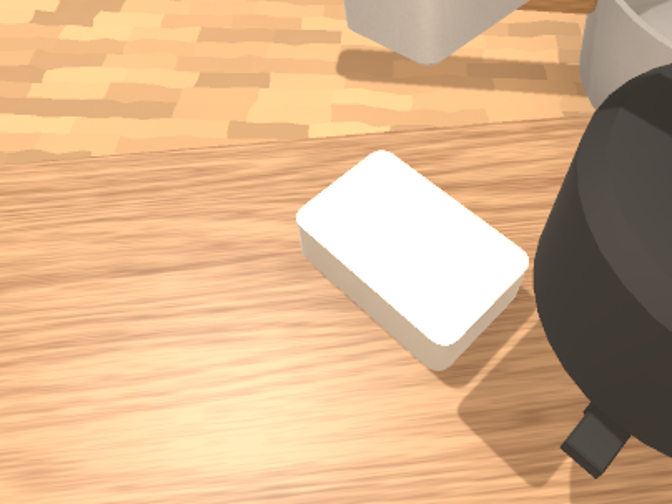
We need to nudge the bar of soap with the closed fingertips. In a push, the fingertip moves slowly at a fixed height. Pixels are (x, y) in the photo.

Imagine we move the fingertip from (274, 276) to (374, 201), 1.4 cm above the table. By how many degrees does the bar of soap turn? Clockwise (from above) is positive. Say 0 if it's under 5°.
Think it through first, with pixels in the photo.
In the photo, it goes mostly right.
The center of mass is at (408, 253).
The push's line passes above the center of mass.
Pushing right, above the center of mass, turns it clockwise.
Answer: 37
